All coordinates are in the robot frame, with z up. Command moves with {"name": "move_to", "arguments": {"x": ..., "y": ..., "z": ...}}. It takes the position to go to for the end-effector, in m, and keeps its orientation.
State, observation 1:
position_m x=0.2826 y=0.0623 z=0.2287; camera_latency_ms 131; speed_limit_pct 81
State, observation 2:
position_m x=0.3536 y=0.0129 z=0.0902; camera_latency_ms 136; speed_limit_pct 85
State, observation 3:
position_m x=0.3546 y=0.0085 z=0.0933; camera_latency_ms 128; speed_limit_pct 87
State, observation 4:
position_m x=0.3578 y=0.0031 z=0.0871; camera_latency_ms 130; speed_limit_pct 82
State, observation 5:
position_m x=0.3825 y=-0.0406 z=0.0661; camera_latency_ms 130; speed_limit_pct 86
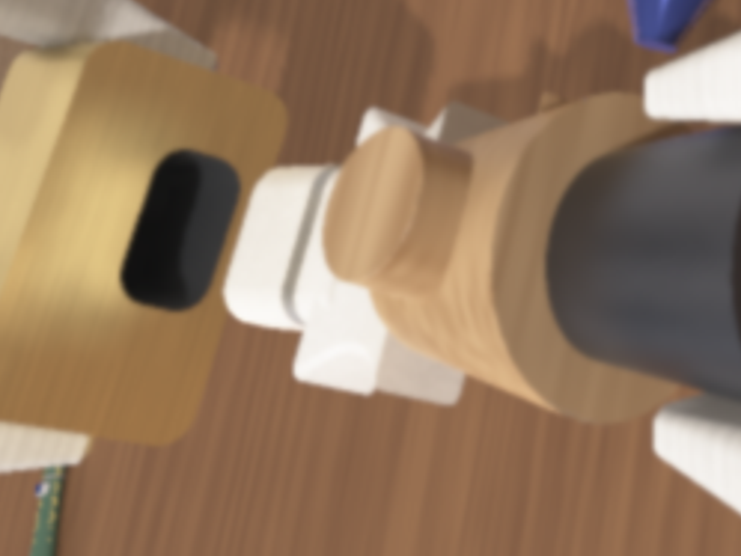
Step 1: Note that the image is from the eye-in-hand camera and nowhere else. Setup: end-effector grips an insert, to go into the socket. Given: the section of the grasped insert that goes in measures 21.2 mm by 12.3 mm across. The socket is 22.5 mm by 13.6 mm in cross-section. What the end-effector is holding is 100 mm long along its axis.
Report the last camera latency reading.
130 ms
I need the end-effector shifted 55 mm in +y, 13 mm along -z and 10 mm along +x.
{"name": "move_to", "arguments": {"x": 0.3925, "y": 0.0144, "z": 0.0531}}
